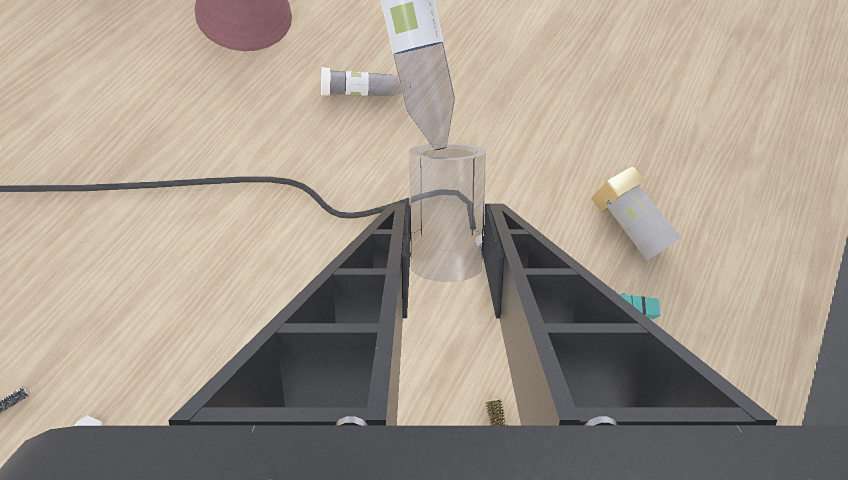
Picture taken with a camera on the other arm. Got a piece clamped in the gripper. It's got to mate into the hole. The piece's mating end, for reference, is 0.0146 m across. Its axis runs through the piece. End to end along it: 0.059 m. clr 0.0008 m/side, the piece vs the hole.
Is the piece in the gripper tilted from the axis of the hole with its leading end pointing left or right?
Right
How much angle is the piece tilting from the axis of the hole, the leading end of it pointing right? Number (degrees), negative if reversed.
13
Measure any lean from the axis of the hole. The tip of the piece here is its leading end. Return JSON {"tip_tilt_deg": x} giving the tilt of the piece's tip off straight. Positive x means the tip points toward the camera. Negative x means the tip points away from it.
{"tip_tilt_deg": 5}
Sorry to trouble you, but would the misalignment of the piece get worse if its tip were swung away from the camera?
No
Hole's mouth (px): (447, 150)
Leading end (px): (440, 148)
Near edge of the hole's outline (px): (447, 156)
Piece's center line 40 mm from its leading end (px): (409, 8)
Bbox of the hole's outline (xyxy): [420, 145, 474, 156]
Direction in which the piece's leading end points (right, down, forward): [0.23, 0.94, 0.26]
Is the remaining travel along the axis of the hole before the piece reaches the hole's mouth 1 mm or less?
Yes
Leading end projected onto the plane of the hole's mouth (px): (440, 150)
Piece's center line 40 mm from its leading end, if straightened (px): (441, 3)
